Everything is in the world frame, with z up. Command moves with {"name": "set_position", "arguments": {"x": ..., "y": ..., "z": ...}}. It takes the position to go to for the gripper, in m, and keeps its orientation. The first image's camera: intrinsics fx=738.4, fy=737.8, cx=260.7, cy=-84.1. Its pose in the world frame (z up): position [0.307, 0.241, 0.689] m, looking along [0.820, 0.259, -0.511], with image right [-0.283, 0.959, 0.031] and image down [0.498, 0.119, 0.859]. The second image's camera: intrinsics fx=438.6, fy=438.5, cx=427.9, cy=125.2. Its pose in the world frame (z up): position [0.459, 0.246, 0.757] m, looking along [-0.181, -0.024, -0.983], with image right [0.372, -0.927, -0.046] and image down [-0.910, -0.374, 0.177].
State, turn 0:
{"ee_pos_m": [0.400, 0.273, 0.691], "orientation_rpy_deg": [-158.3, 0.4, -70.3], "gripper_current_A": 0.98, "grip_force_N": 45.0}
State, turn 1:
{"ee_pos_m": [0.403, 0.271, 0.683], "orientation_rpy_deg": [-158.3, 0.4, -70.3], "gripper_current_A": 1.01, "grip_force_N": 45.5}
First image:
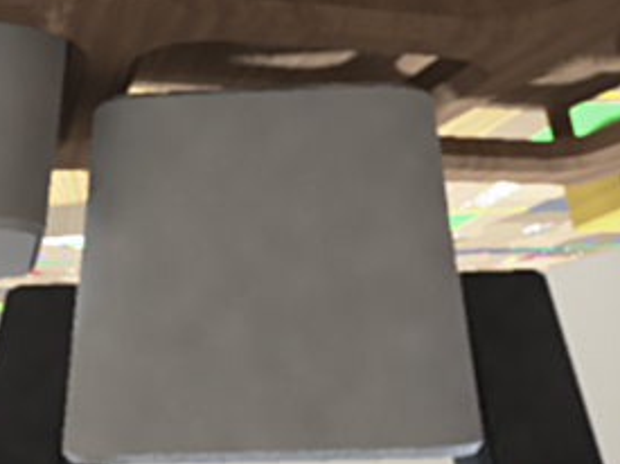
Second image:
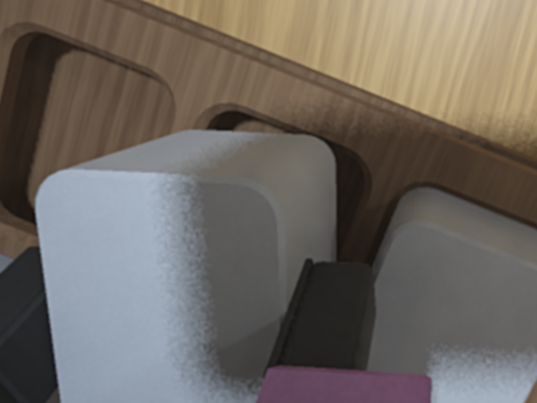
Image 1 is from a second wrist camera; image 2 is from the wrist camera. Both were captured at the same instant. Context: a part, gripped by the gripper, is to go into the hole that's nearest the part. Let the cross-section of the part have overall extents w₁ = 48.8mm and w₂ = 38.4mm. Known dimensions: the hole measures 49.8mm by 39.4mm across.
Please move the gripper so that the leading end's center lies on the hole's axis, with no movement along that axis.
{"name": "set_position", "arguments": {"x": 0.403, "y": 0.271, "z": 0.683}}
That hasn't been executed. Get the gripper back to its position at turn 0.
{"name": "set_position", "arguments": {"x": 0.400, "y": 0.273, "z": 0.691}}
